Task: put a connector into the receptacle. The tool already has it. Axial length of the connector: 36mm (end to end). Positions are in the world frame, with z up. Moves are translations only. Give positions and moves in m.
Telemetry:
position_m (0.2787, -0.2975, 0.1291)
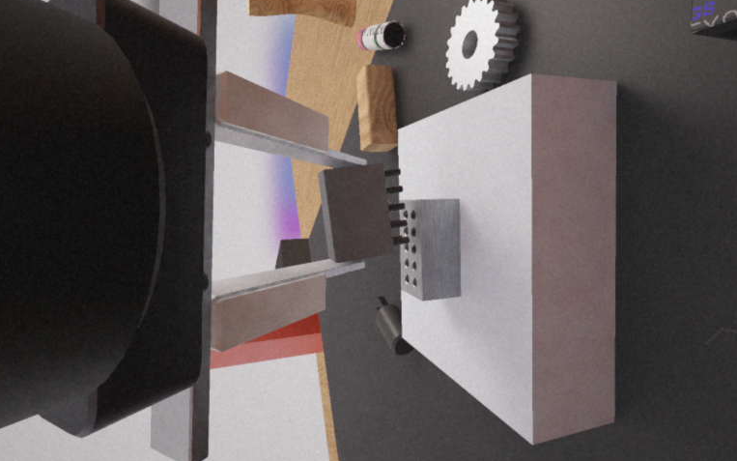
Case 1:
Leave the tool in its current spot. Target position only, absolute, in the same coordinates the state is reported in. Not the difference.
(0.2787, -0.2975, 0.1291)
